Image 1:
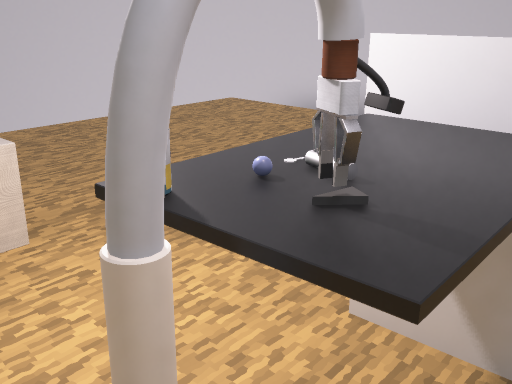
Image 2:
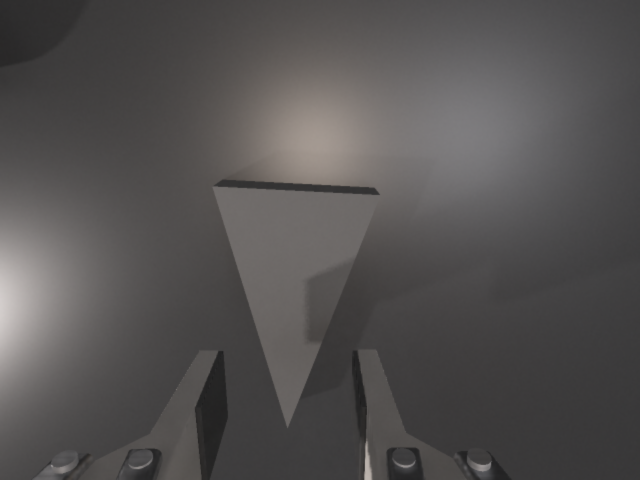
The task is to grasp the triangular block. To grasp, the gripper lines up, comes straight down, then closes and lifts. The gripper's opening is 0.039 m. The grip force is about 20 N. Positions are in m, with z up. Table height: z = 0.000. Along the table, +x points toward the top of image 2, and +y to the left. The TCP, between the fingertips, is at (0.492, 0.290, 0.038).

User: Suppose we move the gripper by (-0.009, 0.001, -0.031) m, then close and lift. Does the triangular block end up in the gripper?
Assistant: Yes.

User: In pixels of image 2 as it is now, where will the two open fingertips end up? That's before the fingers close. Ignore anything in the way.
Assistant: (240, 355) and (341, 354)
